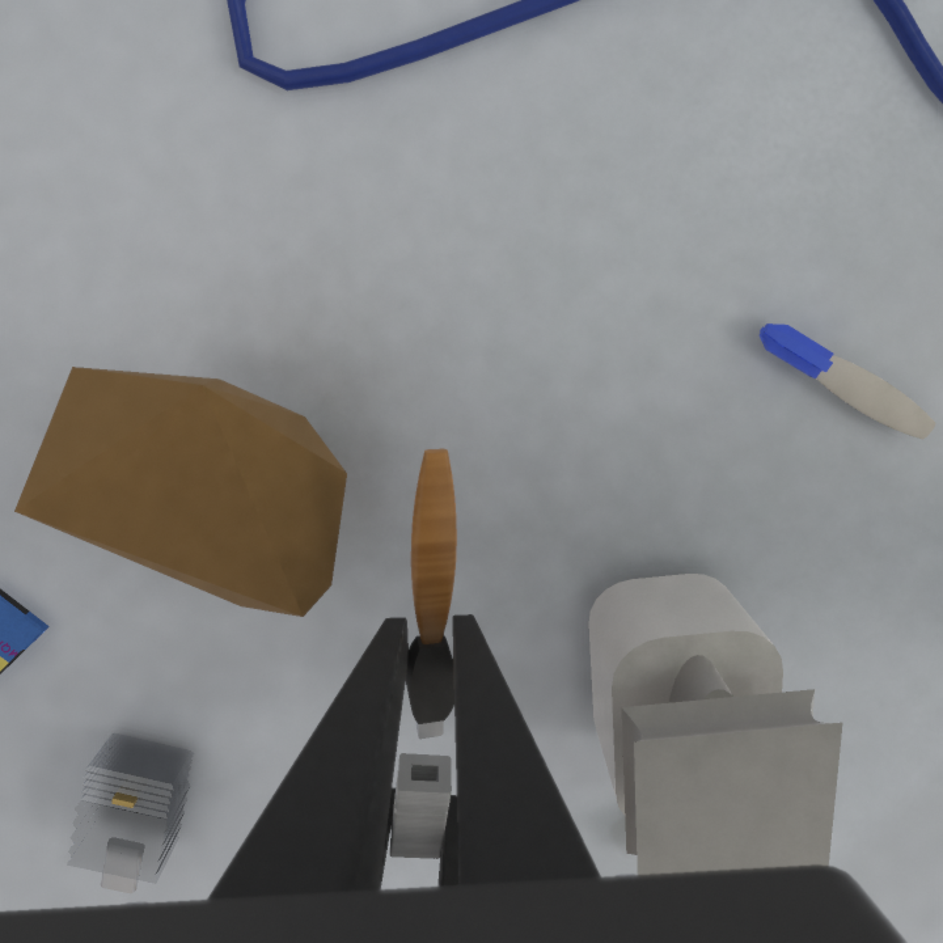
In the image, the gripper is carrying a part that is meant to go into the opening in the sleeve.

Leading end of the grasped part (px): (429, 732)
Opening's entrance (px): (424, 772)
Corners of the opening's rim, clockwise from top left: (411, 764), (438, 765), (438, 781), (411, 779)
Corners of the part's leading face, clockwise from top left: (417, 728), (438, 725), (441, 735), (419, 739)
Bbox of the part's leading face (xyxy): [417, 725, 441, 739]
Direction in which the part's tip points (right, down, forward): [-0.05, 0.91, 0.41]
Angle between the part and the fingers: 74°
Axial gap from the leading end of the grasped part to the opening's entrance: 7.8 mm
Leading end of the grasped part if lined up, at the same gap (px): (428, 748)
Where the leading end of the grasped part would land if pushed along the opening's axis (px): (426, 756)
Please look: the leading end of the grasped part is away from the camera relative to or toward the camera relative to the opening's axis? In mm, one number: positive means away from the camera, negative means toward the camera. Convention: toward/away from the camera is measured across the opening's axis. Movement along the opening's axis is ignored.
4.6
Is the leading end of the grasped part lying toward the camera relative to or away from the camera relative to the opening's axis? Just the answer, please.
Away
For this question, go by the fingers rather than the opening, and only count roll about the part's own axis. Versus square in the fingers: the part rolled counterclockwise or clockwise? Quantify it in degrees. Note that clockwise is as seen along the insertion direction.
Counterclockwise, 11°
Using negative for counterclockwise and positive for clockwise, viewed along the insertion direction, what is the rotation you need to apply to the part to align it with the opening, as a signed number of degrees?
+11°
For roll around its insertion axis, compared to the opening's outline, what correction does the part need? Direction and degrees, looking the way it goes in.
Clockwise 11°
